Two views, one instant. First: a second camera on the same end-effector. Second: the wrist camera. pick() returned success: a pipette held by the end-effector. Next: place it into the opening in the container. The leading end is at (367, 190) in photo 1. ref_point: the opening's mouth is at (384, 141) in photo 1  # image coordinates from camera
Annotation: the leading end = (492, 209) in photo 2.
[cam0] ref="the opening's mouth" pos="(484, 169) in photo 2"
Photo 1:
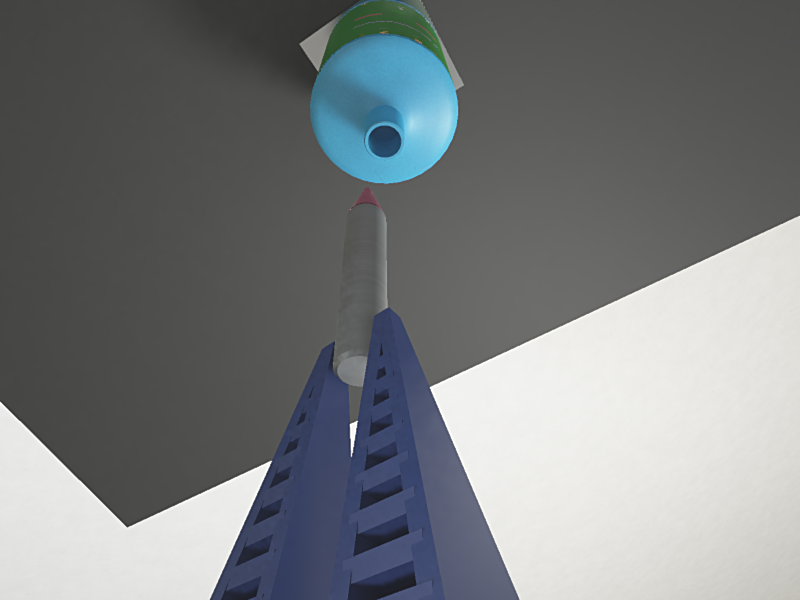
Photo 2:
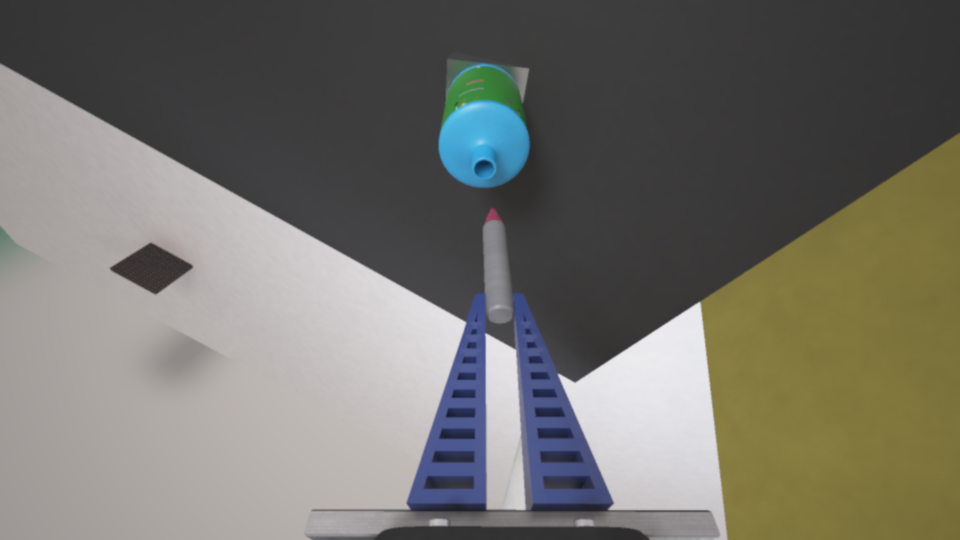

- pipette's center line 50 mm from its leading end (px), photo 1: (363, 290)
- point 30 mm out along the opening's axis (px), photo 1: (385, 177)
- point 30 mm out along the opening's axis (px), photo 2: (484, 196)
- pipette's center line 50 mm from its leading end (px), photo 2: (497, 271)
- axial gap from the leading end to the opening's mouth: 38.9 mm
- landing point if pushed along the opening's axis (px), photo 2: (491, 173)
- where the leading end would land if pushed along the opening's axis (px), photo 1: (369, 142)
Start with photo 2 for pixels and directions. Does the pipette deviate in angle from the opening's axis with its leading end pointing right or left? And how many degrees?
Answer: left, 1°
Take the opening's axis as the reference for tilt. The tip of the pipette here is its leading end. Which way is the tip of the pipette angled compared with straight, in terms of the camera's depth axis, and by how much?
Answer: Away from the camera, 2°
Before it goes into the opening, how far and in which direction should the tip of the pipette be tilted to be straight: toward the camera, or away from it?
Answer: 2° toward the camera
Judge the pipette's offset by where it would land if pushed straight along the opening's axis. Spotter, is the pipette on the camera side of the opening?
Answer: No
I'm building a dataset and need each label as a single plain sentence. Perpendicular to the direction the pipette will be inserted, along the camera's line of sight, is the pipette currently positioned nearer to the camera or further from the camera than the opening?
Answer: It is positioned further from the camera.
